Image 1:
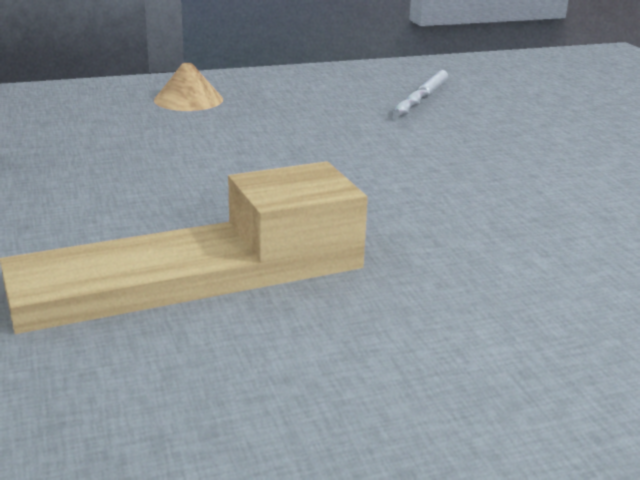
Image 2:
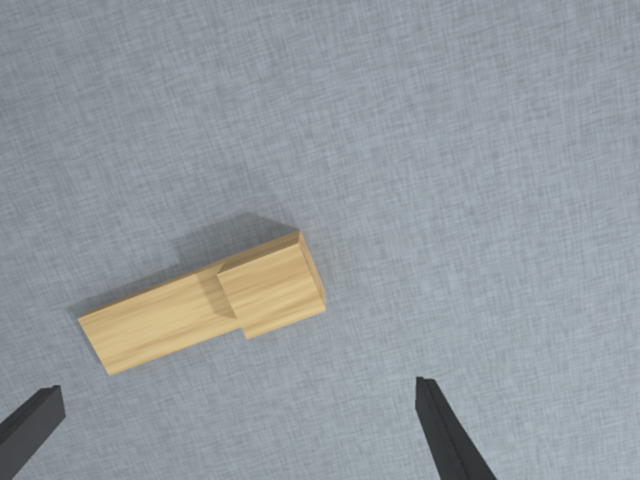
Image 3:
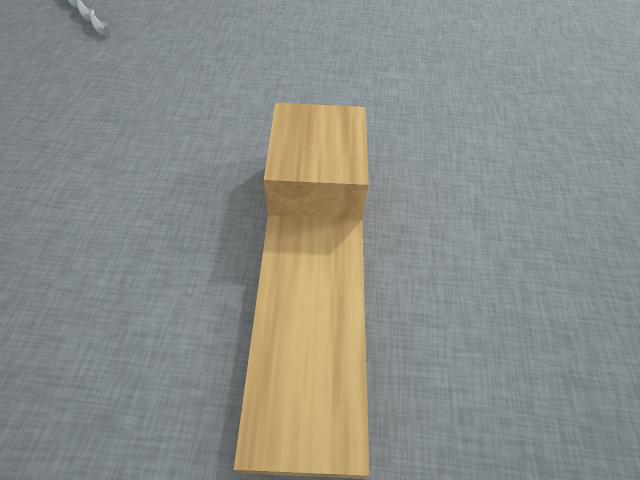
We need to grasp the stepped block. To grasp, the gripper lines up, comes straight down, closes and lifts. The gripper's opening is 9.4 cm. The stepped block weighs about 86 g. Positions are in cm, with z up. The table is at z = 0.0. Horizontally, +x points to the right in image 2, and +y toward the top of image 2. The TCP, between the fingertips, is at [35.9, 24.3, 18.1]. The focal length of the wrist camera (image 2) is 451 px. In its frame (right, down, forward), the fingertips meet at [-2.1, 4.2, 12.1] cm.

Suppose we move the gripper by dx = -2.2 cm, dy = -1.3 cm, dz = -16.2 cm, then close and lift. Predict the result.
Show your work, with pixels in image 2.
Open fingertips: [172, 267] and [323, 264]
Their height above the table: 2.0 cm
Way in: clear.
The fingers overlap it by 1.7 cm from their tips.
Width at the pads: 5.5 cm
Once gripped, the pads press on it about 10° from head-on.
Weight: about 86 g
Center of mass: [229, 297], 3.4 cm horizontally from the middle of where it's gripped
The pads can hold that.
Answer: It's held firmly, and lifts cleanly.

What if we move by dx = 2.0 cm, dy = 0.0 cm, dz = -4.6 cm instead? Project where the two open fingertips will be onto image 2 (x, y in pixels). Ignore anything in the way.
[187, 326] and [443, 320]

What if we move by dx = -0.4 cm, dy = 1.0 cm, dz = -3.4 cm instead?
[104, 314] and [384, 308]

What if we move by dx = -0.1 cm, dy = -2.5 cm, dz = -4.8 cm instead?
[136, 383] and [381, 377]

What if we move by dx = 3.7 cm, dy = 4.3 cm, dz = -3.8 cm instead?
[223, 216] and [510, 210]
